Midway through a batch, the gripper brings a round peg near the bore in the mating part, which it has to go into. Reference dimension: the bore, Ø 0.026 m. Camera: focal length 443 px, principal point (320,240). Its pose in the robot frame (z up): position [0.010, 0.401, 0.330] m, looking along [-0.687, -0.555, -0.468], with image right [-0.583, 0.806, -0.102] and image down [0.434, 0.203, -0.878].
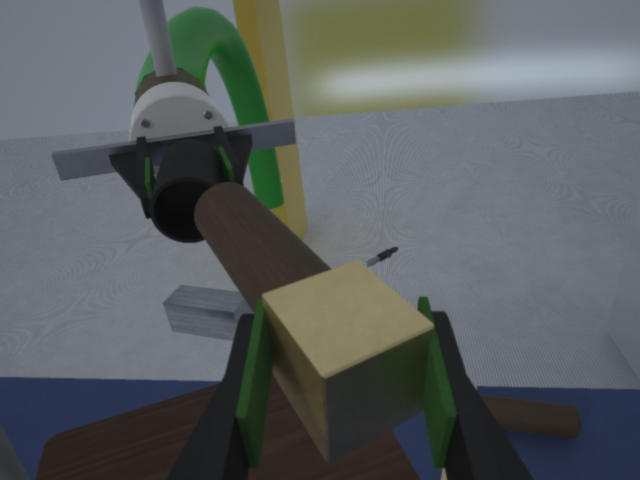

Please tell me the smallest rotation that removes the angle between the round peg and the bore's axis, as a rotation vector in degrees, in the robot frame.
[0, -1, -16]
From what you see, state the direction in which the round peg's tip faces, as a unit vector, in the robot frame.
[-0.43, -0.90, 0.07]
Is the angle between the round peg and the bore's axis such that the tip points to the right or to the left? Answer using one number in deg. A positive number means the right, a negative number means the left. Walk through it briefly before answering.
Tip at (224,210)
50 mm back along its center line: (275,270)
If it were straight, that would be at (229,280)
The difference has a component of 45.8 px to the right
At about 3.26 px/mm, that's 45.8 / 3.26 = 14.0 mm
Its tail end leans asin(14.0 / 50) = 16° that way, so its tip points to the left
Answer: -16
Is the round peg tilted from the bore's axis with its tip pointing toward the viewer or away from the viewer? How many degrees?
3° away
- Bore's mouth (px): (188,211)
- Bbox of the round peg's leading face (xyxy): [198, 185, 249, 234]
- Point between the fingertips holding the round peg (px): (342,324)
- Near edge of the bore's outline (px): (188,181)
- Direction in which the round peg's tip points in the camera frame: [-0.48, -0.43, 0.77]
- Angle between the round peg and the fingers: 31°
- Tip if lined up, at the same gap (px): (188,214)
